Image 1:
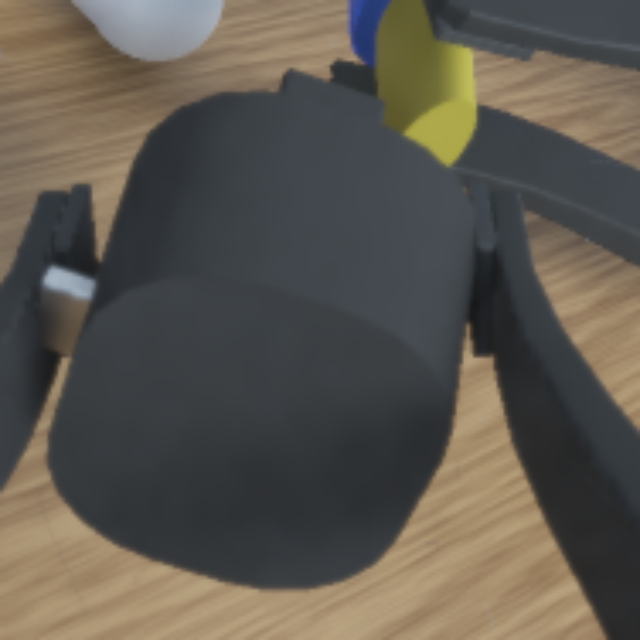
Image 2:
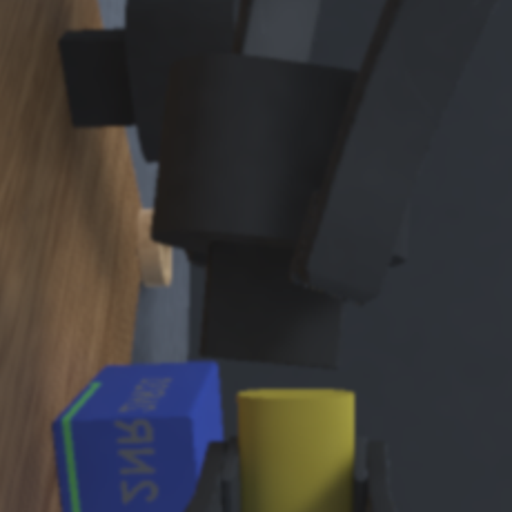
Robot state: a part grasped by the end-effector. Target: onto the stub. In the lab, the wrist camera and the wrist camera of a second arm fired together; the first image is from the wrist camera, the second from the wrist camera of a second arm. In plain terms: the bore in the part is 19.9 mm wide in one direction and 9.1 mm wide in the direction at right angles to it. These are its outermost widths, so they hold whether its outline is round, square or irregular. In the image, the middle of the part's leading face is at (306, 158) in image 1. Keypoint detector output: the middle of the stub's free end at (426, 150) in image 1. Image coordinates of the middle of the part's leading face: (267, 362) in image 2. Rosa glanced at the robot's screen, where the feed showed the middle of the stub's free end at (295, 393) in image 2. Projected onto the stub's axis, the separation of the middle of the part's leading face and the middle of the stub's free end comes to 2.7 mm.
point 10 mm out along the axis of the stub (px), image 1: (429, 213)
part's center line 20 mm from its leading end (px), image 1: (281, 270)
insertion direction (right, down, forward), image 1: [0.01, -0.75, 0.67]
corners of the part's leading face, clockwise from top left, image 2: (198, 356), (327, 368), (339, 369), (201, 356)
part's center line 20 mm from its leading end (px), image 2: (277, 244)
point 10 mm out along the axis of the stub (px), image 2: (294, 330)
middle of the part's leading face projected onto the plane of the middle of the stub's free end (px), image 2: (267, 378)
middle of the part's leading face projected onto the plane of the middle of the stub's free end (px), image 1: (306, 141)
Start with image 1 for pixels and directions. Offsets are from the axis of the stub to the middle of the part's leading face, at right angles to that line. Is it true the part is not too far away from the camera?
Yes
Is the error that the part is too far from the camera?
No
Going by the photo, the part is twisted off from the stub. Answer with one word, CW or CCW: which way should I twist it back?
CW
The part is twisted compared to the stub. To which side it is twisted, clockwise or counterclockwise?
Counterclockwise
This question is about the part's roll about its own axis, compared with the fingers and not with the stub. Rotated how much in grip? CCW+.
-20°
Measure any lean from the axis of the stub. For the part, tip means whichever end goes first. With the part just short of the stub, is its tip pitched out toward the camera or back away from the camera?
Back away from the camera
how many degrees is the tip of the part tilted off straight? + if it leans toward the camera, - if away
-10°
